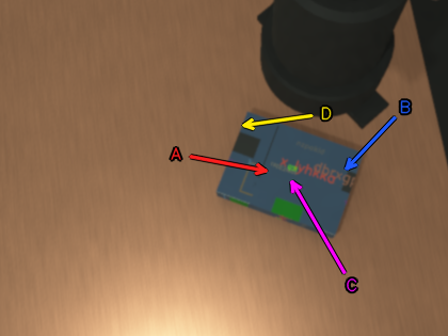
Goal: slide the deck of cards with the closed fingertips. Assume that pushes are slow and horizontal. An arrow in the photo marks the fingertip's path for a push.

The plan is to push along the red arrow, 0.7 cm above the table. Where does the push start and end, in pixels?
From (191, 156) to (265, 170)

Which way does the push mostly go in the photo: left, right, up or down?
right

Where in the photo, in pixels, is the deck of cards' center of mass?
(289, 174)

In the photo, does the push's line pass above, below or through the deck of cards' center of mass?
Through it

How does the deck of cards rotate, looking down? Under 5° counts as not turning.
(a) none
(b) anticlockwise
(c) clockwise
a
